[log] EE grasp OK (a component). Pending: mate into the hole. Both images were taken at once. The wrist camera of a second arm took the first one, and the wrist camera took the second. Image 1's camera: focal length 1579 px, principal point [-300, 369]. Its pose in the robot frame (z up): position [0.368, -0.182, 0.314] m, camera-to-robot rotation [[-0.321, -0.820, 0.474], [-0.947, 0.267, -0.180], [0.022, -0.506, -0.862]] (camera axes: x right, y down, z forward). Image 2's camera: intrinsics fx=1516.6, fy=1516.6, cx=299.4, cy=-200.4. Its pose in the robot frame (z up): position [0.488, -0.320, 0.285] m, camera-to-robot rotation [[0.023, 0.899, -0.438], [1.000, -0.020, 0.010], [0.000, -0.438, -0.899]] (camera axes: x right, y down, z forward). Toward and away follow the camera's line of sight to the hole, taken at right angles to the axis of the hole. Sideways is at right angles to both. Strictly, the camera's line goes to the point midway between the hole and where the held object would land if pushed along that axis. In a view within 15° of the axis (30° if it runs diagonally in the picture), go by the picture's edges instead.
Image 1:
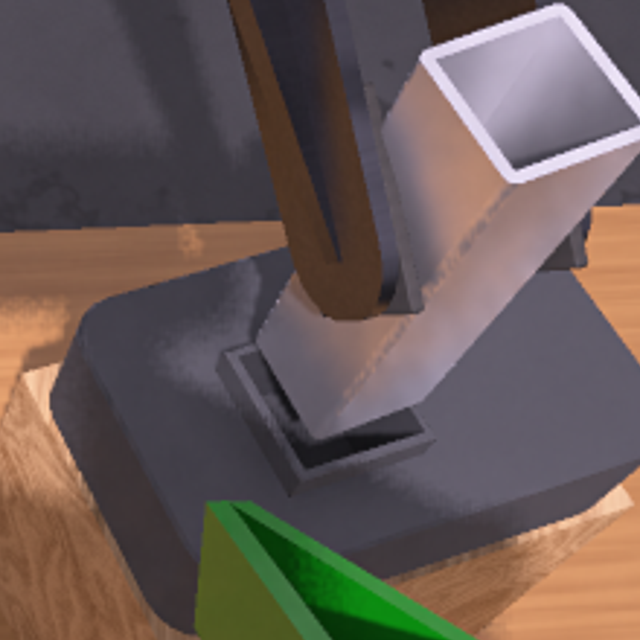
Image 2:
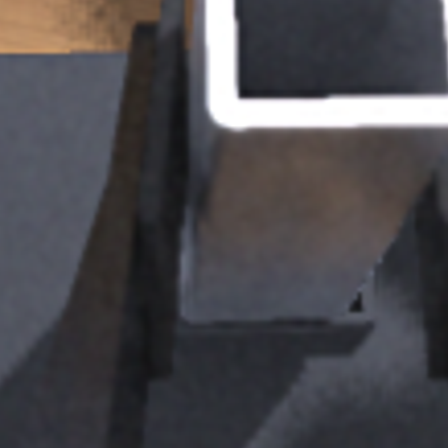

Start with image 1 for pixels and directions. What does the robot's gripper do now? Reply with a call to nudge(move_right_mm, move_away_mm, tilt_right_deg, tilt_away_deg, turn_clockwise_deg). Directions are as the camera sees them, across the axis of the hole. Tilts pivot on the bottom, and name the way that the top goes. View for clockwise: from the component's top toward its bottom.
nudge(1.4, -2.0, 0, 7, 1)
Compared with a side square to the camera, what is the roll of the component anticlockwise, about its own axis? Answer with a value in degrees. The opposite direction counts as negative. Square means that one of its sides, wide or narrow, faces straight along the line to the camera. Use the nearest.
-30
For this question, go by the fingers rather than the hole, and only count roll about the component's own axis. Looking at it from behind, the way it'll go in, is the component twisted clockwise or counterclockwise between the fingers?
counterclockwise
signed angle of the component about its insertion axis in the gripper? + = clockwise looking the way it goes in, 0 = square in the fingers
-3°
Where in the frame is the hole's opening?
[330, 393]
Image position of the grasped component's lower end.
[339, 366]
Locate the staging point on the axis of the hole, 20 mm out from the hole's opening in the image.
[379, 328]
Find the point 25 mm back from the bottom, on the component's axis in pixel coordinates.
[392, 293]
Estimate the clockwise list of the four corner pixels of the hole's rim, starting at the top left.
[237, 356], [354, 321], [425, 432], [305, 470]
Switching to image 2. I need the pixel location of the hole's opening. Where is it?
[270, 221]
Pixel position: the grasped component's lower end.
[261, 233]
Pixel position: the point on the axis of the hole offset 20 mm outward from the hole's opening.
[267, 187]
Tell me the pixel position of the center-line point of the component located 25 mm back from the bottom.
[280, 175]
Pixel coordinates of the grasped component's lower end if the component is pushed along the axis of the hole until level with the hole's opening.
[262, 239]
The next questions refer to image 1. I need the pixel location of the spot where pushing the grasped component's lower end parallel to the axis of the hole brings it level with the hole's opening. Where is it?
[328, 381]
